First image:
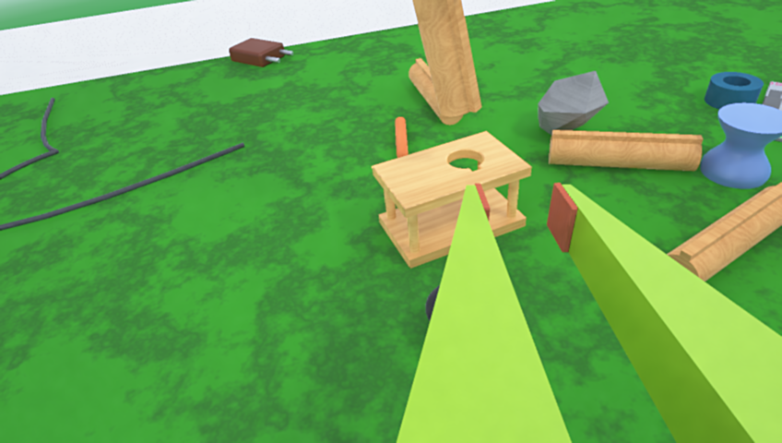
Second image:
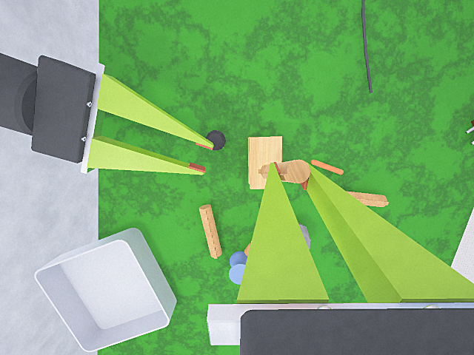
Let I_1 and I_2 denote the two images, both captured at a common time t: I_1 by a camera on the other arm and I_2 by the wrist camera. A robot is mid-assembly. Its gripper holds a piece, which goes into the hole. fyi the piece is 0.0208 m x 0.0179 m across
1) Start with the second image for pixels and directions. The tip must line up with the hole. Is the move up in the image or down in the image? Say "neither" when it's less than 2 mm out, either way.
Down

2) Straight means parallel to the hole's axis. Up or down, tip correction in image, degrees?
Up 10°

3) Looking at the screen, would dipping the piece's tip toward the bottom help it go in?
No

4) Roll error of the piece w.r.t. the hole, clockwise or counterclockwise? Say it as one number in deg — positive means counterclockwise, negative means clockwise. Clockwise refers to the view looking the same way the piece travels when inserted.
23

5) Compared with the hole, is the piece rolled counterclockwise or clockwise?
Counterclockwise

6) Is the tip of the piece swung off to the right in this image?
No.

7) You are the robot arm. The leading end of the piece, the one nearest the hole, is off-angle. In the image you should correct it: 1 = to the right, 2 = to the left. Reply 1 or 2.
1

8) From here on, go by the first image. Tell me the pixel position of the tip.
(458, 106)

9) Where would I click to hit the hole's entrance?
(464, 158)

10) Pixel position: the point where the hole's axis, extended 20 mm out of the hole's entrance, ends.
(465, 122)

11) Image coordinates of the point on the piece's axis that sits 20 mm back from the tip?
(449, 66)

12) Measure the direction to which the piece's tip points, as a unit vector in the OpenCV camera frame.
[0.28, 0.75, 0.60]

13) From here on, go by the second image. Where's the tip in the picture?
(271, 172)

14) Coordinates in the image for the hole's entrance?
(267, 171)

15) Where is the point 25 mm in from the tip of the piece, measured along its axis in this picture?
(277, 172)

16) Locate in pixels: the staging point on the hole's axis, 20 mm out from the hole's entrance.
(270, 173)

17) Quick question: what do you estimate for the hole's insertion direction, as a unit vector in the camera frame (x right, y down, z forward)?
[0.00, -0.19, 0.98]

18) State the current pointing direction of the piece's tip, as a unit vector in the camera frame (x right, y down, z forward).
[-0.08, -0.02, 1.00]

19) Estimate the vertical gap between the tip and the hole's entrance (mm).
29.5

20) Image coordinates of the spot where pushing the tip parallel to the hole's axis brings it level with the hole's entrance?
(267, 168)

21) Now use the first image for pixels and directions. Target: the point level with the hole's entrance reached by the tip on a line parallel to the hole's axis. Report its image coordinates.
(458, 160)
